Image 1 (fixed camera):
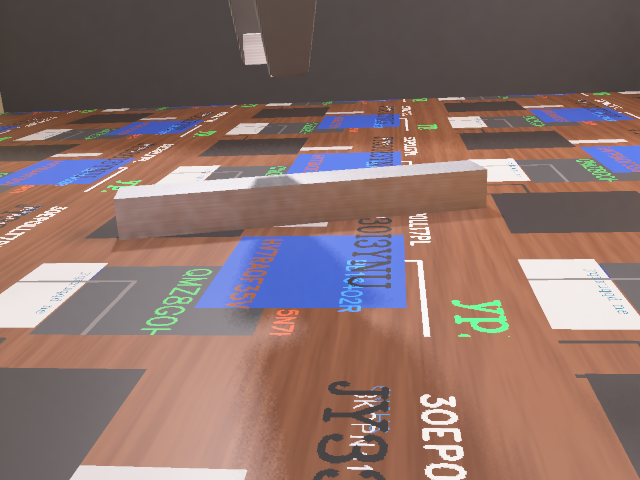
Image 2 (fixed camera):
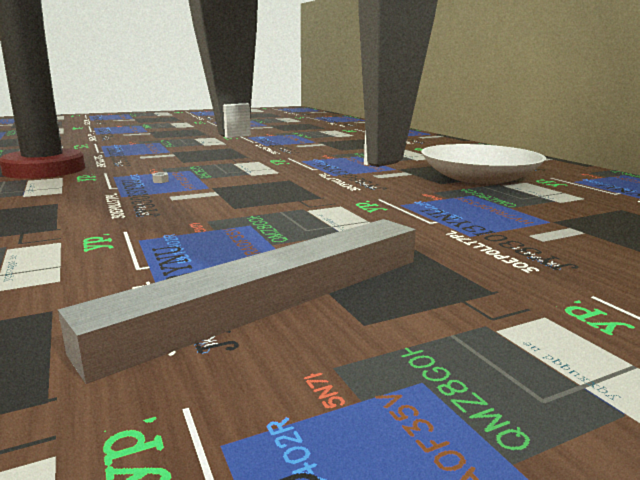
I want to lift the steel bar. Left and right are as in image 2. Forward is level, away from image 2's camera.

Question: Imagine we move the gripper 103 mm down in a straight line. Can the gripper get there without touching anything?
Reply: No
